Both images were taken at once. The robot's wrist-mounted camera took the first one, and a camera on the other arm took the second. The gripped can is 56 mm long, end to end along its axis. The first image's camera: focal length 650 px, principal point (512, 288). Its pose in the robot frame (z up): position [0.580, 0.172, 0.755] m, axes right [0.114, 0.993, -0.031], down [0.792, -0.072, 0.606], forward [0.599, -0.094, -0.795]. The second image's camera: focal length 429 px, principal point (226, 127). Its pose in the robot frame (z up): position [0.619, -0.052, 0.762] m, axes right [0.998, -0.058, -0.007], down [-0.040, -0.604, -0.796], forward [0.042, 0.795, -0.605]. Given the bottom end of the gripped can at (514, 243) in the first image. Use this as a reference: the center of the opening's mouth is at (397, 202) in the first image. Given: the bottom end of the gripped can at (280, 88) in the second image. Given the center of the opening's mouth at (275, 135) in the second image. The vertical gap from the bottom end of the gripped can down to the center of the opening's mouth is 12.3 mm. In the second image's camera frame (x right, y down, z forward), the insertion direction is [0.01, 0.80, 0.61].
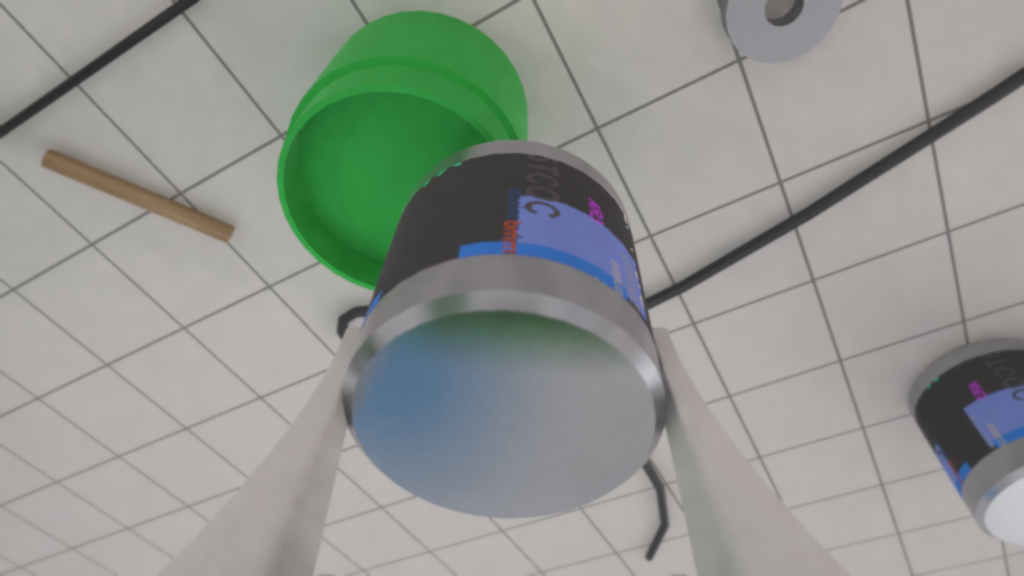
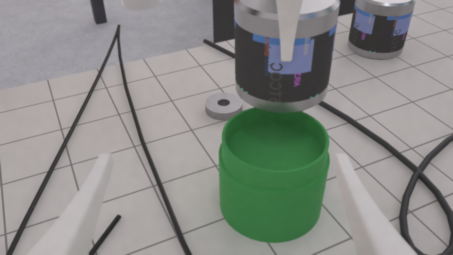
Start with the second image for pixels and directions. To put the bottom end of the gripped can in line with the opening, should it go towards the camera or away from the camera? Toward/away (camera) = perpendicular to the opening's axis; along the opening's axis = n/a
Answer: Towards
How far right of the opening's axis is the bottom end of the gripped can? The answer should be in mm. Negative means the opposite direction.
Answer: 1.1
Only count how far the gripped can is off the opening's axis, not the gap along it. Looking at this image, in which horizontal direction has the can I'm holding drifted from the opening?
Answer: To the right.
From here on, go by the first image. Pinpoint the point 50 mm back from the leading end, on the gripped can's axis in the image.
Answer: (504, 402)
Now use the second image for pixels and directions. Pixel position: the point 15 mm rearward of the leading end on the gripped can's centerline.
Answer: (282, 66)
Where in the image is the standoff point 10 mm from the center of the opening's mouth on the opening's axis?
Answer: (276, 121)
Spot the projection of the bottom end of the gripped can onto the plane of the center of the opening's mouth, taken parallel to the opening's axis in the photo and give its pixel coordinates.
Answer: (279, 106)
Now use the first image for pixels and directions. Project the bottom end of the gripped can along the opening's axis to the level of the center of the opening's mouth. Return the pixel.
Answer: (516, 216)
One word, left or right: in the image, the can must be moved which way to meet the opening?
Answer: left
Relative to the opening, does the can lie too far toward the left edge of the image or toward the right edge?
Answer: It lies too far toward the right edge.
